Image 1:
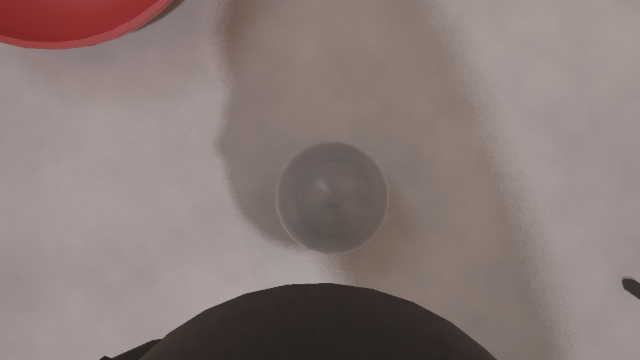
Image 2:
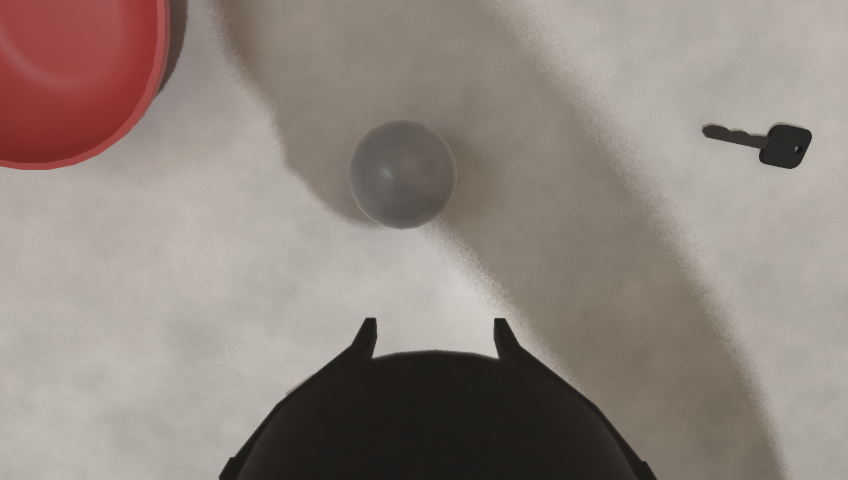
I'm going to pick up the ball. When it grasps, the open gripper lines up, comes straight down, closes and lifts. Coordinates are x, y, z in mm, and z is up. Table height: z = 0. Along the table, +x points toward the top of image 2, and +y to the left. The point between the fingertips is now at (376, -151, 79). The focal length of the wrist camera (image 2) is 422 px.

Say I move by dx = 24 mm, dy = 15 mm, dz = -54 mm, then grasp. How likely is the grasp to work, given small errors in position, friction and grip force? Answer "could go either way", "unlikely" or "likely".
unlikely

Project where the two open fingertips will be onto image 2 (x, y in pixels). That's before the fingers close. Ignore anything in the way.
(359, 228) and (450, 228)

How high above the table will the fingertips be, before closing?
25 mm

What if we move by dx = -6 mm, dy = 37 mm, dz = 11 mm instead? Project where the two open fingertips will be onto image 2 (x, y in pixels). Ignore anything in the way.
(270, 356) and (392, 357)

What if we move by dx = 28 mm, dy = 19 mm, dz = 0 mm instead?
(321, 258) and (443, 258)

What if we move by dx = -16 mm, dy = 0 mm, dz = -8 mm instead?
(380, 353) and (488, 353)

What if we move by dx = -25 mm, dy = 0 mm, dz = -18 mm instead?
(384, 360) and (485, 360)
